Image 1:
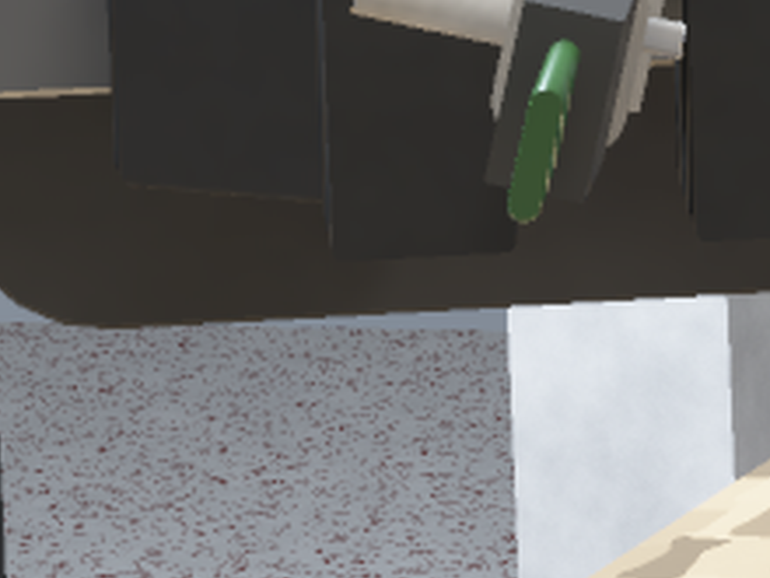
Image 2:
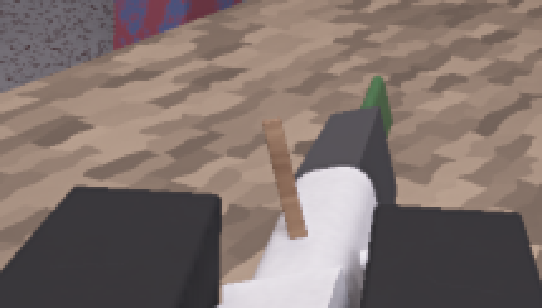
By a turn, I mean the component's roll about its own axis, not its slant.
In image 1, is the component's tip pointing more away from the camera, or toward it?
Toward
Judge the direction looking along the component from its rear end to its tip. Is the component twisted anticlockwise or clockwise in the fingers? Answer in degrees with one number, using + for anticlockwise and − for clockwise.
15
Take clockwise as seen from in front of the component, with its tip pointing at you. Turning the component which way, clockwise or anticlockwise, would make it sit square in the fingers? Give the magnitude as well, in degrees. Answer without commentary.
15 degrees anticlockwise
